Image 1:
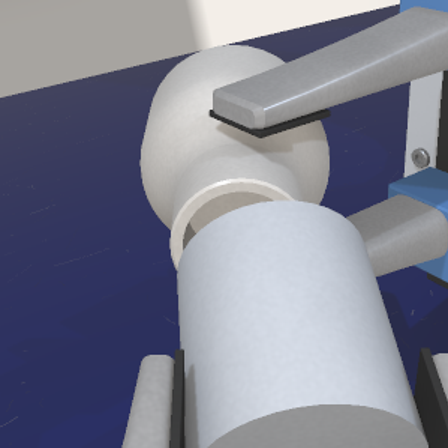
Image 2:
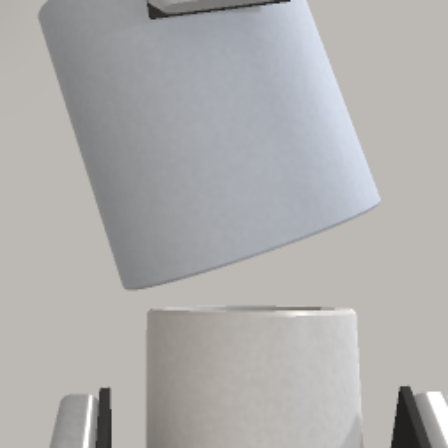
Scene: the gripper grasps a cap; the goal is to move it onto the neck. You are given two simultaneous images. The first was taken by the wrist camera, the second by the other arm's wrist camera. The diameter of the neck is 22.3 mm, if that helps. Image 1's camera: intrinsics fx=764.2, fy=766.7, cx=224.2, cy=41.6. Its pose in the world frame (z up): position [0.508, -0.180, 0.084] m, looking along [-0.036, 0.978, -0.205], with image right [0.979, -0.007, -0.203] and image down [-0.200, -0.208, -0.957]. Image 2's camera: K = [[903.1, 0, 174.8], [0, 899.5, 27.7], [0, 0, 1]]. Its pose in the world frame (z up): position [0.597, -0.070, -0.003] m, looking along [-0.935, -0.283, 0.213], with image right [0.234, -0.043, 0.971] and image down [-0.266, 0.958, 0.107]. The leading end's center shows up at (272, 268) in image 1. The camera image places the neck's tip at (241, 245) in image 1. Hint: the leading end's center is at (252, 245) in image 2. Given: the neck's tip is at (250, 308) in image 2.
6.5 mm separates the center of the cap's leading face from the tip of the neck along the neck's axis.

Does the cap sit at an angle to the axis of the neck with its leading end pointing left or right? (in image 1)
Left

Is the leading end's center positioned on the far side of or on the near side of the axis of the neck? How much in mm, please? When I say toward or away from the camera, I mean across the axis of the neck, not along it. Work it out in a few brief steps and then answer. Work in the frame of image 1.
Image 1: leading end at (272, 268), neck at (241, 245)
Image 2: leading end at (252, 245), neck at (250, 308)
Let g be the gap along the axis, d the offset away from image 1's camera, and s the offset to the right in image 1
s ≈ 4.4 mm
In image 1 it looks 3.6 mm out along the axis: 0.49 g + 0.87 d - 0.03 s = 3.6
In image 2 it looks 6.4 mm out along the axis: 1.0 g - 0.01 d - 0.03 s = 6.4
Solving: g = 6.5 mm, d = 0.6 mm
So: 0.6 mm to the far side

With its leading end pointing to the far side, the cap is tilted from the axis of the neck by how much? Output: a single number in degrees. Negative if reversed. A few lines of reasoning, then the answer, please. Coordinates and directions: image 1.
Leading end at (272, 268)
20 mm back along its center line: (294, 393)
If it were straight, that would be at (284, 355)
The difference has a component of 44.7 px to the far side
At about 6.86 px/mm, that's 44.7 / 6.86 = 6.5 mm
Its rear end leans asin(6.5 / 20) = 19° that way, so its leading end points to the near side
So: -19

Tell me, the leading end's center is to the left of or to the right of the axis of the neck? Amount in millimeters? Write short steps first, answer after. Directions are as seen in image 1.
Leading end at (272, 268), neck at (241, 245)
Gap along the axis ≈ 6.5 mm
Pushed straight on, it lands at (269, 245)
Its miss has a component of 27.8 px right
Scale that way ≈ 6.37 px/mm
Offset = 27.8 / 6.37 = 4.4 mm
So: 4.4 mm right
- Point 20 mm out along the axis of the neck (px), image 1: (246, 322)
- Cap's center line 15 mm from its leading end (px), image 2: (206, 110)
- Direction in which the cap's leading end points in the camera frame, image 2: [0.32, 0.93, -0.18]
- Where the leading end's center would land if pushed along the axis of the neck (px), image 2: (254, 309)

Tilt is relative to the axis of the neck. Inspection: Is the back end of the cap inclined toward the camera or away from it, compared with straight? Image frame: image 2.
The back end is inclined 7° toward the camera.

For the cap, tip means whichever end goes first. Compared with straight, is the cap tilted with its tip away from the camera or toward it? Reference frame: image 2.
It's tilted with its tip away from the camera.
